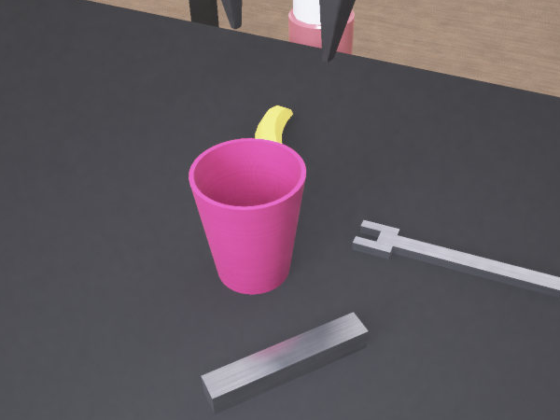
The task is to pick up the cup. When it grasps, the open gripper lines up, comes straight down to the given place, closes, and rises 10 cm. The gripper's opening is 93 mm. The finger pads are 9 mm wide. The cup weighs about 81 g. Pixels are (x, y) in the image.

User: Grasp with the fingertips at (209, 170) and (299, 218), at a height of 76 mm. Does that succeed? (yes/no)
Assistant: yes
